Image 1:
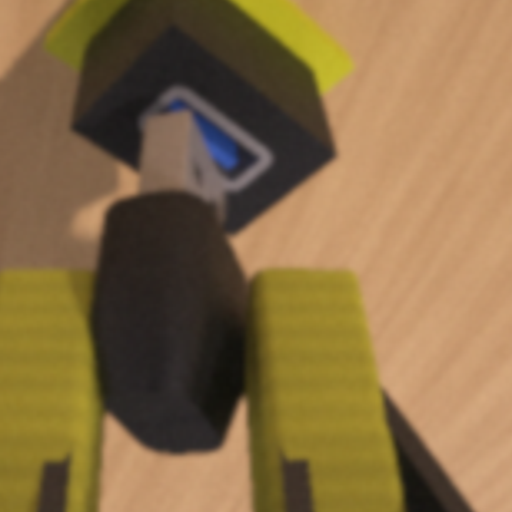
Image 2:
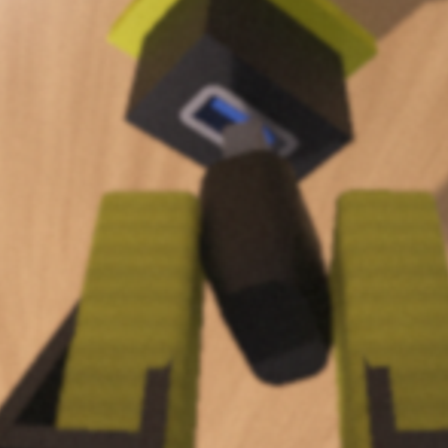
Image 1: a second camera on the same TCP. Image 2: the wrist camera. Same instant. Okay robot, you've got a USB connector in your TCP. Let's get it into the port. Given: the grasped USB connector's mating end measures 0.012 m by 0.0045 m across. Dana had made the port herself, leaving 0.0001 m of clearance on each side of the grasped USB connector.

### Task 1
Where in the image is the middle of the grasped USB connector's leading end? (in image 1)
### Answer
(187, 152)
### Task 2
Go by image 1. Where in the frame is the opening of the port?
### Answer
(206, 141)
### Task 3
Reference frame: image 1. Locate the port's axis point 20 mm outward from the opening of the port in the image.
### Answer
(213, 272)
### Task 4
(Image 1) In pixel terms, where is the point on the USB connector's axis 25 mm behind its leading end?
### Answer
(170, 375)
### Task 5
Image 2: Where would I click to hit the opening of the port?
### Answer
(239, 129)
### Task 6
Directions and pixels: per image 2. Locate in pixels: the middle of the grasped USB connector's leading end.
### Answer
(256, 161)
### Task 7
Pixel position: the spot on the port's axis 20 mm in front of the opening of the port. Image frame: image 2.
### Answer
(235, 253)
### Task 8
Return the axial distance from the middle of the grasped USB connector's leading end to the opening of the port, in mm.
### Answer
4.3 mm
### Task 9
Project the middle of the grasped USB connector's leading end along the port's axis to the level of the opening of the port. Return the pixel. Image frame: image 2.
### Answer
(257, 138)
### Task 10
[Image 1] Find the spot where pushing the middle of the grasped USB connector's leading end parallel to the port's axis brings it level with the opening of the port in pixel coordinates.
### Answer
(186, 129)
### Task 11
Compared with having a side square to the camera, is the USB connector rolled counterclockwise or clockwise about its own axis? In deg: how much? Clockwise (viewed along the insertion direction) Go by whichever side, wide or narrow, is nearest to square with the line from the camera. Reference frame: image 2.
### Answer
Counterclockwise, 14 deg
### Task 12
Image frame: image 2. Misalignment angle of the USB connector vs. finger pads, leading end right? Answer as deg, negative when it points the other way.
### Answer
-4
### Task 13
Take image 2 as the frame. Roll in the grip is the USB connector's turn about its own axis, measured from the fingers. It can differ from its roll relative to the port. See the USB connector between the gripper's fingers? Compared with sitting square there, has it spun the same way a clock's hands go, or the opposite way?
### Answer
It has spun the opposite way to a clock's hands, by 19°.
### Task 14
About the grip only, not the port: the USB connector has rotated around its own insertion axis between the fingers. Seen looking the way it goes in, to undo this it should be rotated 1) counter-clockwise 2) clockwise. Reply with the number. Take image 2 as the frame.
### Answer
2
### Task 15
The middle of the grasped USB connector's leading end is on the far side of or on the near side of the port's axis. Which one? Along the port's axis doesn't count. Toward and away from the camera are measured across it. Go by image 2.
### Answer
Far side
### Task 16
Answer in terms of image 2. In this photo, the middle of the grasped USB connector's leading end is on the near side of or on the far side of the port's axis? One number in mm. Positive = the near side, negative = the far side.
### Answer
-1.5
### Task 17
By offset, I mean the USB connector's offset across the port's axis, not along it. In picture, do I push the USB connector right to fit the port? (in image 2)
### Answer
No
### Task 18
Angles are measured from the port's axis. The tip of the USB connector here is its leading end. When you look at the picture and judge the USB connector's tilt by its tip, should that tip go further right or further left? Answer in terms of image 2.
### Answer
The tip should go further right.
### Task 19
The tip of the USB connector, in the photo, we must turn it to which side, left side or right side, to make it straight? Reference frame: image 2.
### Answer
right
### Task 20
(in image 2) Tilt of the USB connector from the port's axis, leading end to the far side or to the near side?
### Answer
Far side
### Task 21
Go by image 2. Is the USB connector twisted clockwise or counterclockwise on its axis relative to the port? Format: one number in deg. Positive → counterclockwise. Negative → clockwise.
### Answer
-30
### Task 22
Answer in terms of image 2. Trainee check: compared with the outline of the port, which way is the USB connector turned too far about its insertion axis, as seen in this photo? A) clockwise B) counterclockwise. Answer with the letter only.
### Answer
A
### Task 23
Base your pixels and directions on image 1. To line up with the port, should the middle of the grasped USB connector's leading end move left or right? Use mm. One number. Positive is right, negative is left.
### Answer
2.0
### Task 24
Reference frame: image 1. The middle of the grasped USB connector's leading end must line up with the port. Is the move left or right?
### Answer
Right
